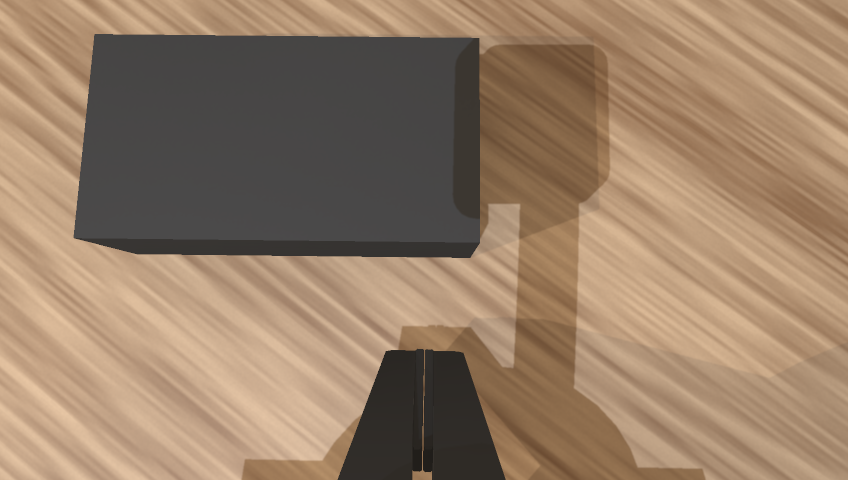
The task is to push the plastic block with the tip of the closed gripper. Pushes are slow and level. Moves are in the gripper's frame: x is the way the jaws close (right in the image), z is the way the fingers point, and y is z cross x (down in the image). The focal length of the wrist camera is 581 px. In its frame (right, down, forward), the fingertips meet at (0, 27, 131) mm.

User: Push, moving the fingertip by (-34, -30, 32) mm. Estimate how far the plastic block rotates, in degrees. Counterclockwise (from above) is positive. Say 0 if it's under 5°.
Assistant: 0
